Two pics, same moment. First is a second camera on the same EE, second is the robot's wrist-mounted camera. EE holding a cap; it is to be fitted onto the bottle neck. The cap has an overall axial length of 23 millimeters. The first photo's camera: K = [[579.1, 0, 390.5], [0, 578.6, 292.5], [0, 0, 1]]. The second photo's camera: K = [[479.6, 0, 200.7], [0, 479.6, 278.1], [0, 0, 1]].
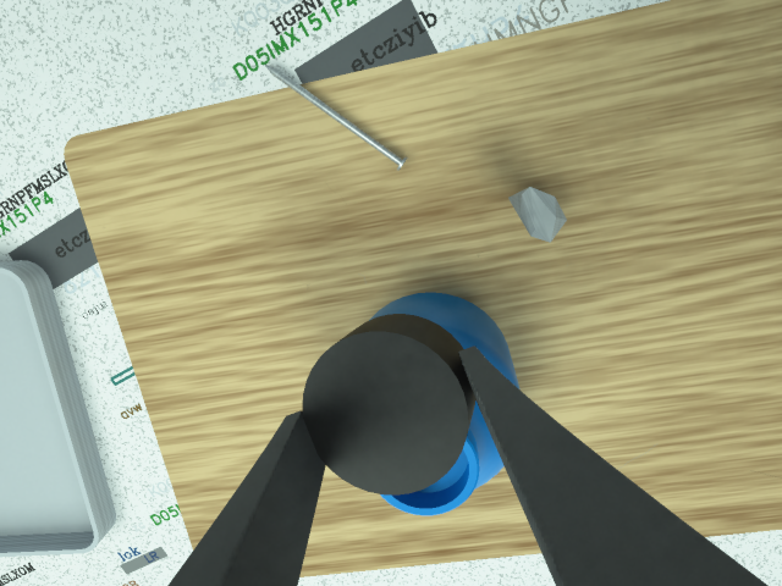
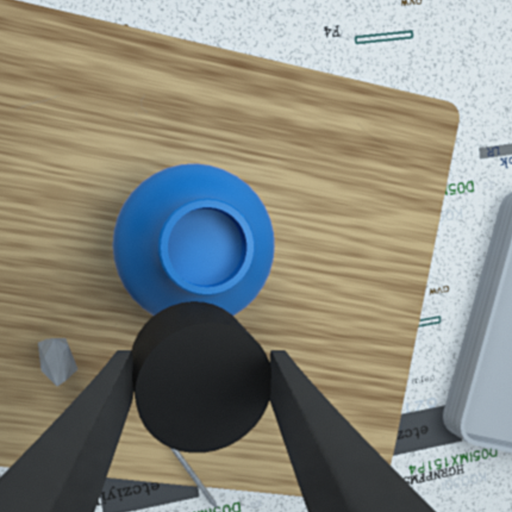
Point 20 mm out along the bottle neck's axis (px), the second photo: (216, 248)
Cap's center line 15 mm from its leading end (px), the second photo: (200, 378)
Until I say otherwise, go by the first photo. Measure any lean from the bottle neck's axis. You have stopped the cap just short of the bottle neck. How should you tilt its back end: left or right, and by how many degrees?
Right, 8°
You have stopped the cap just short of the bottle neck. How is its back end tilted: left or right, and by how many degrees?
Left, 8°
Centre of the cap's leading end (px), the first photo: (402, 386)
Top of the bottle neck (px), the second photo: (207, 247)
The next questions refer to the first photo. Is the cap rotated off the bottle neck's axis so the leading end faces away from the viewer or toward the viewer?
Away
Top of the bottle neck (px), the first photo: (423, 469)
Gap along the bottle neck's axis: 2.0 cm
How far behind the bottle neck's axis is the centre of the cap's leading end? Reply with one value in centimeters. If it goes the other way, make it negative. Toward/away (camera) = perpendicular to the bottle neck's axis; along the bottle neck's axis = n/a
-3.7
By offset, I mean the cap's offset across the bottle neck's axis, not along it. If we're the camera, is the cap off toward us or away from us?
toward us
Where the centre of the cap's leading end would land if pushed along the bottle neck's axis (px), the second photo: (185, 347)
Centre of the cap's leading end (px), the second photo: (191, 359)
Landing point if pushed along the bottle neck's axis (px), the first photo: (407, 359)
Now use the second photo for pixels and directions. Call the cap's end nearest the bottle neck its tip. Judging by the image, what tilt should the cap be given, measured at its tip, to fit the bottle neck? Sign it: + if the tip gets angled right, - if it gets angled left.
5°
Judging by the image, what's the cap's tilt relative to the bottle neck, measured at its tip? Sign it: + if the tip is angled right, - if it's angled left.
-5°
